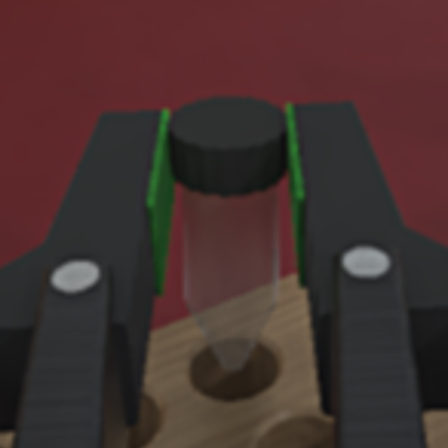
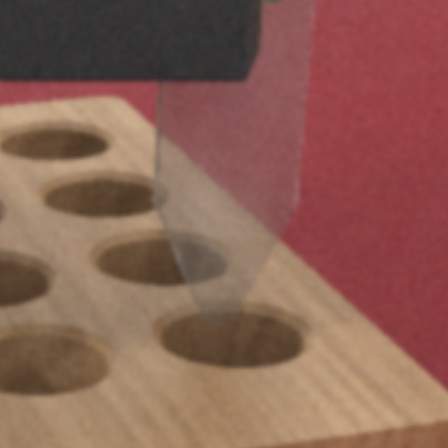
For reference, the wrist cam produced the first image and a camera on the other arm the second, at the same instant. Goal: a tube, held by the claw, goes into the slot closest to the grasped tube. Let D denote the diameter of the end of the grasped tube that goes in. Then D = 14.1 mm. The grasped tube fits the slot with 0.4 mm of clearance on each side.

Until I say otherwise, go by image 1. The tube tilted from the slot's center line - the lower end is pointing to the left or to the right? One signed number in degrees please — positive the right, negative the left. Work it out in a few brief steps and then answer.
Lower end at [232, 362]
30 mm back along its center line: [230, 201]
If it were straight, that would be at [222, 202]
The difference has a component of 7.5 px to the right
At about 6.77 px/mm, that's 7.5 / 6.77 = 1.1 mm
Its back end leans asin(1.1 / 30) = 2° that way, so its lower end points to the left
=> -2
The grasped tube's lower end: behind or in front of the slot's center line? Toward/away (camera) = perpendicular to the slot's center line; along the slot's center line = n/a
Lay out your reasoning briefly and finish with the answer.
Image 1: lower end at [232, 362], slot at [233, 364]
Image 2: lower end at [217, 315], slot at [232, 332]
Let g be the gap along the axis, d the offset away from image 1's camera, and s the offset to the right in image 1
s ≈ -0.1 mm
In image 1 it looks 0.2 mm out along the axis: 0.75 g + 0.66 d = 0.2
In image 2 it looks -1.6 mm across the axis (right is positive): 1.0 d - 0.06 s = -1.6
Solving: g = 1.7 mm, d = -1.6 mm
=> in front
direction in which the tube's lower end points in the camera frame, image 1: [0.00, 0.93, 0.36]
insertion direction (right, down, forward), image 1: [0.04, 0.93, 0.37]
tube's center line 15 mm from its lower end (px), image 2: [226, 179]
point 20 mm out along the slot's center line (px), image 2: [245, 146]
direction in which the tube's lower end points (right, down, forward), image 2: [0.03, 0.84, 0.54]
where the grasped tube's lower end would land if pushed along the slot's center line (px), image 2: [216, 330]
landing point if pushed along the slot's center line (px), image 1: [233, 371]
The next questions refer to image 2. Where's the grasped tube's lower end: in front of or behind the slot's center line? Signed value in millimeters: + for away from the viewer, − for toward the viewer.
0.2
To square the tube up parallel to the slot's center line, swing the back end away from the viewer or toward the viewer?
away
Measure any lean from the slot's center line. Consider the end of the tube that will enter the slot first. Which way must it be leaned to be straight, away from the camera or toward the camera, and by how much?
Toward the camera, 2°
